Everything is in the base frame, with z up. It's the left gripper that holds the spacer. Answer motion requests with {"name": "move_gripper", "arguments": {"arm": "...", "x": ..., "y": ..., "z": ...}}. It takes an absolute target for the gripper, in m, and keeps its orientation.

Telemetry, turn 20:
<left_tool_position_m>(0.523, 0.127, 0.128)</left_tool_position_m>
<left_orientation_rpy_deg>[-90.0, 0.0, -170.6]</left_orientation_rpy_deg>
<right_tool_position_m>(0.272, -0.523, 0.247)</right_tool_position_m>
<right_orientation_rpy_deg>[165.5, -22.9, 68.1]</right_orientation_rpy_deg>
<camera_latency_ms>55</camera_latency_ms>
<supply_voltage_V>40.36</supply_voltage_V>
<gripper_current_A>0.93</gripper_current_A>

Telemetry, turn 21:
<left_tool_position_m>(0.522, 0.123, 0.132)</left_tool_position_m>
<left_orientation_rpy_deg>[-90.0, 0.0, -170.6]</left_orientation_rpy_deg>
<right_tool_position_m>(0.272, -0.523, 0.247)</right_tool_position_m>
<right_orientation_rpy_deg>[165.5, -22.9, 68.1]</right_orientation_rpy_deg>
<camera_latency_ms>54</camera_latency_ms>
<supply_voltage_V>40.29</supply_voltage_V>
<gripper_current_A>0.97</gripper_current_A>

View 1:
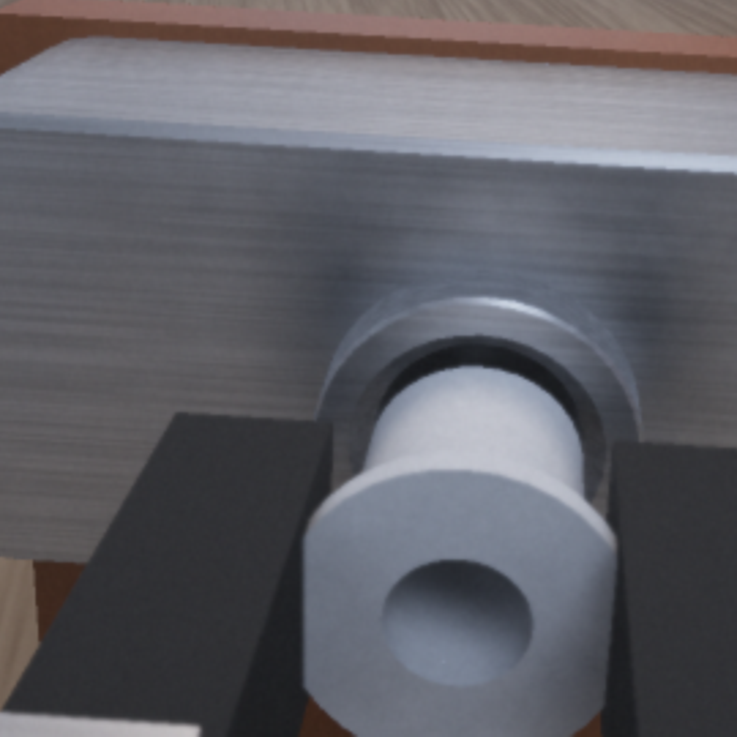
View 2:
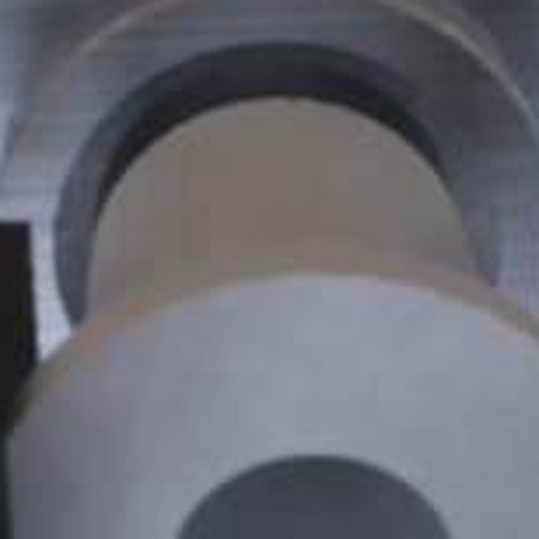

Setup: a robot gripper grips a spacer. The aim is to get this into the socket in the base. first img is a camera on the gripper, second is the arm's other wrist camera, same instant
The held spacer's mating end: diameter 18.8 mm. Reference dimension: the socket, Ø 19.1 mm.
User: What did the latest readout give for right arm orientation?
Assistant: [165.5, -22.9, 68.1]

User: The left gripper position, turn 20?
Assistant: (0.523, 0.127, 0.128)

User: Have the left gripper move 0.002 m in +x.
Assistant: {"name": "move_gripper", "arguments": {"arm": "left", "x": 0.524, "y": 0.123, "z": 0.132}}
